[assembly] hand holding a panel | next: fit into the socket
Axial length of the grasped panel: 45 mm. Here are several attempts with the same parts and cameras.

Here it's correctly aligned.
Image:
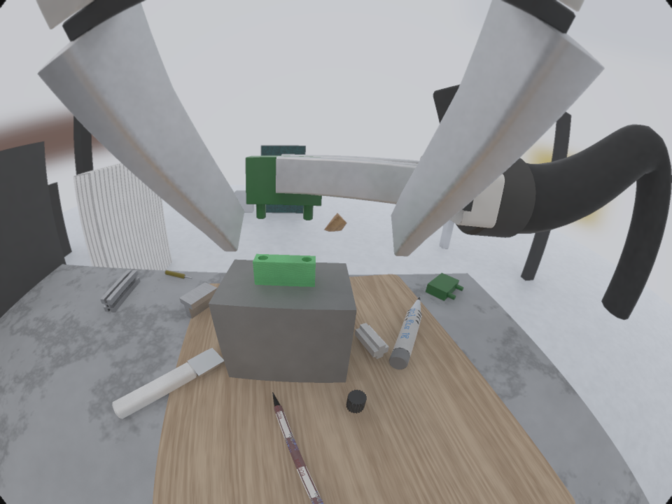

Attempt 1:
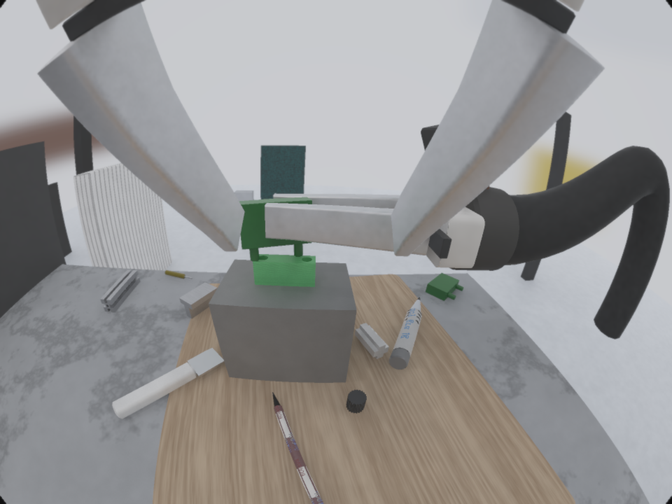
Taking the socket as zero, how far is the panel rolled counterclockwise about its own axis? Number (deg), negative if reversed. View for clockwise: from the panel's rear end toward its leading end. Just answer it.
16
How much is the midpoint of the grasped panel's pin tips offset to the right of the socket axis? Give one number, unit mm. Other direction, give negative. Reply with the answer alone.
-6
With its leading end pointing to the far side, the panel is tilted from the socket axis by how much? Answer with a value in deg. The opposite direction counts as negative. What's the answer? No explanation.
-3
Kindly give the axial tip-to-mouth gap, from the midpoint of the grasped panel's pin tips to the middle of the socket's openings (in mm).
1 mm
